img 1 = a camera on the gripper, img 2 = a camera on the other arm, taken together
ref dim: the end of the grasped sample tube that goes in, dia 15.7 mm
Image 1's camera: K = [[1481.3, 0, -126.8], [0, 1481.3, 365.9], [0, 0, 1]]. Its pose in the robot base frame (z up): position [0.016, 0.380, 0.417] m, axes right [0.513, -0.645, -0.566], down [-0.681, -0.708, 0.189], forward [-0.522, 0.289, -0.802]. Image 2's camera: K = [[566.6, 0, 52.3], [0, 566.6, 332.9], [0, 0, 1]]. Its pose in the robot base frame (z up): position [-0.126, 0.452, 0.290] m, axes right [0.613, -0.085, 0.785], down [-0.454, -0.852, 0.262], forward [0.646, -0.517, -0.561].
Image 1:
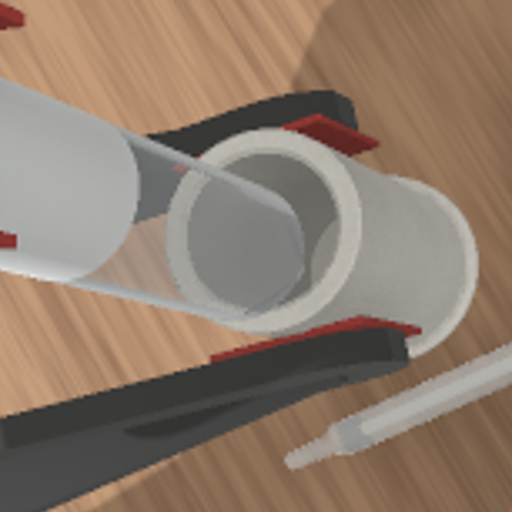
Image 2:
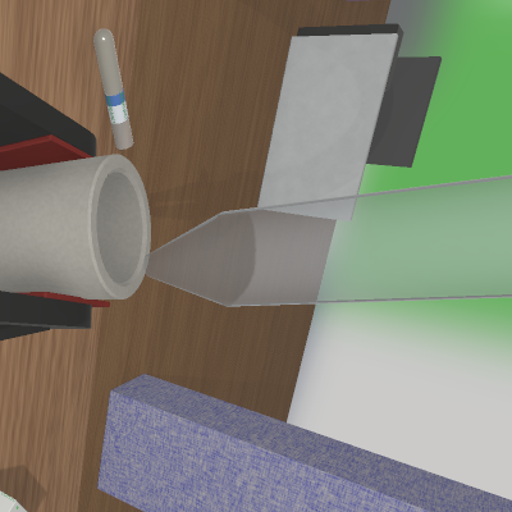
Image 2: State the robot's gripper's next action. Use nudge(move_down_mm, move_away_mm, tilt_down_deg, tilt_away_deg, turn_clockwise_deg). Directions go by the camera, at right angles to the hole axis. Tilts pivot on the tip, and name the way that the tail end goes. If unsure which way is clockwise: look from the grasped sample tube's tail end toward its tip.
nudge(-6.9, -2.5, 3, 2, 0)
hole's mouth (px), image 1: (257, 230)
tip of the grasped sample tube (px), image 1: (286, 268)
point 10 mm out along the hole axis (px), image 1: (226, 220)
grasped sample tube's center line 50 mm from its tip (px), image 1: (74, 200)
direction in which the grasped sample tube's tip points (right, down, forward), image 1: [0.62, 0.08, 0.78]
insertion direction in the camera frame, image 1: [0.58, 0.05, 0.81]
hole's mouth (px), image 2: (124, 228)
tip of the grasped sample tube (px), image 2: (148, 265)
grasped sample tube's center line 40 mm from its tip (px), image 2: (410, 244)
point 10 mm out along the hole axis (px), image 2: (178, 224)
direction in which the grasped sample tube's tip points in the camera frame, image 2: [-0.83, 0.01, 0.56]
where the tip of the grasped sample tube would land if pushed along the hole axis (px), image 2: (130, 266)
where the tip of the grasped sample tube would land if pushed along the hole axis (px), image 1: (296, 271)
